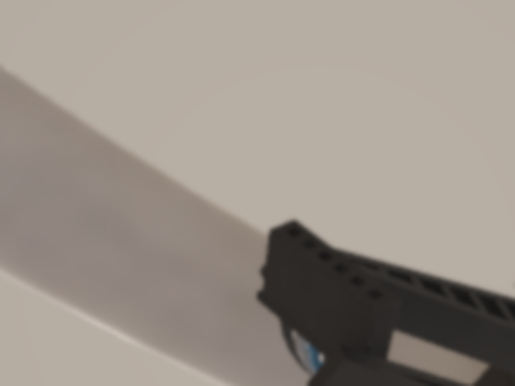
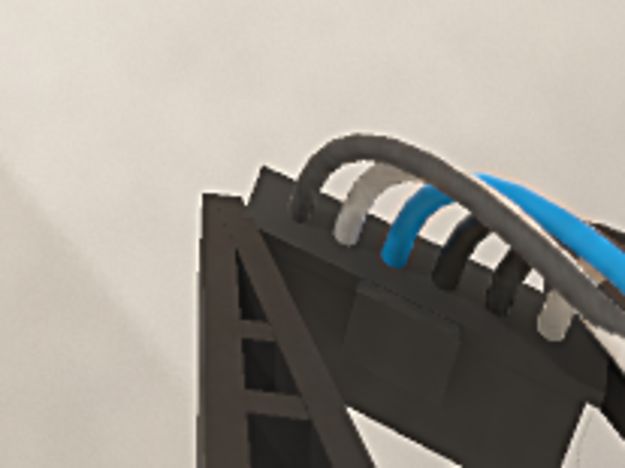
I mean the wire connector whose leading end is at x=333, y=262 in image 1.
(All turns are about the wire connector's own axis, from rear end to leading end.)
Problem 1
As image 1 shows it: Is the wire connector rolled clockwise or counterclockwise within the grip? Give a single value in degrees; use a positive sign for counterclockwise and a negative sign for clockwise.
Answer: 25
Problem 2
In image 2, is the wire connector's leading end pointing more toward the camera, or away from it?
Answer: Away
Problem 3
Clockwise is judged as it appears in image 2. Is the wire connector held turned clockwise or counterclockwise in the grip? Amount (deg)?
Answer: Clockwise, 25°
